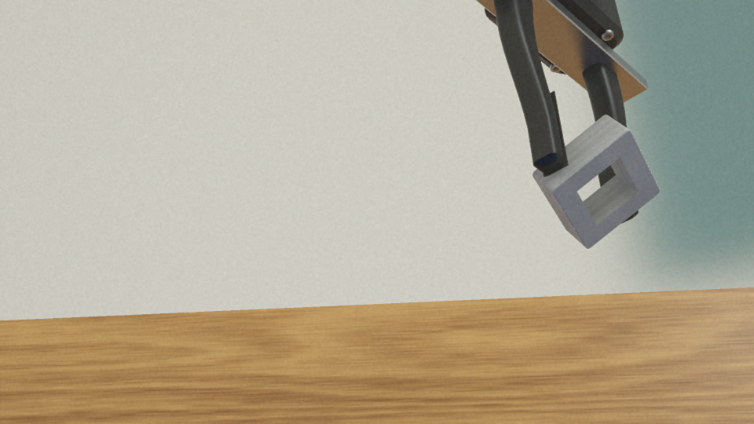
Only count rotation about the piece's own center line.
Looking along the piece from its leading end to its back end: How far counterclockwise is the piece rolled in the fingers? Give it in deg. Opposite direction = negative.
-18
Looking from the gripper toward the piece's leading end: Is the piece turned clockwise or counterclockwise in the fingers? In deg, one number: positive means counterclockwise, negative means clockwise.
+18
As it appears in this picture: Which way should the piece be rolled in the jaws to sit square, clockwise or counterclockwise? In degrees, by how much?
18° counterclockwise
